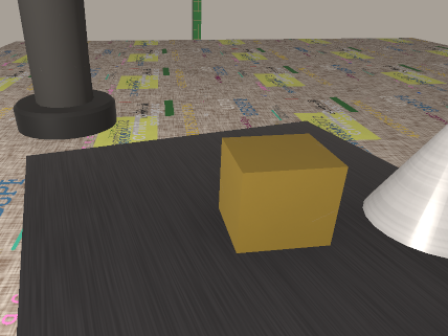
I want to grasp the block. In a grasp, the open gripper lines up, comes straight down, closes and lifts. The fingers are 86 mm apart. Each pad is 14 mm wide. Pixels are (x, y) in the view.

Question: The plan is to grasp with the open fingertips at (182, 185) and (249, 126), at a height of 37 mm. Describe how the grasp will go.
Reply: It slips out as the fingers close.
